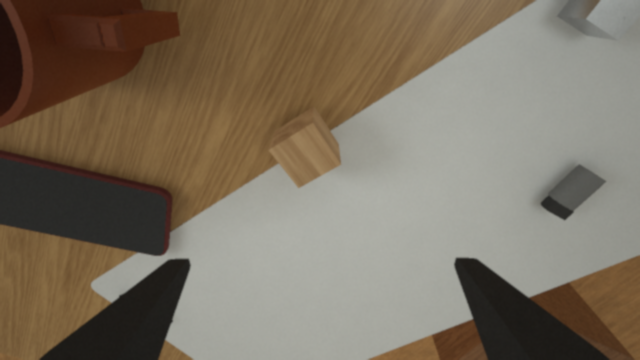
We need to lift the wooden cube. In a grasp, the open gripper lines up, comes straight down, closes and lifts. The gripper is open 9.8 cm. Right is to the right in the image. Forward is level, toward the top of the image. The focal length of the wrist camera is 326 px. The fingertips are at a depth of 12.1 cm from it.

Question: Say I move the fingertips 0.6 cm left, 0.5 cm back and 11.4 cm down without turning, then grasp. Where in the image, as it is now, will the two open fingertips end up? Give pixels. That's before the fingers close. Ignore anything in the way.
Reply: [241, 148] and [385, 147]

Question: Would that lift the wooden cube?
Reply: Yes

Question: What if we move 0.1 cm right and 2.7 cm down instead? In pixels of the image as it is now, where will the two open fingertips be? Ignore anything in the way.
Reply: [213, 218] and [435, 217]

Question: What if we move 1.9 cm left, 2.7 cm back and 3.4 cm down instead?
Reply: [186, 254] and [381, 253]
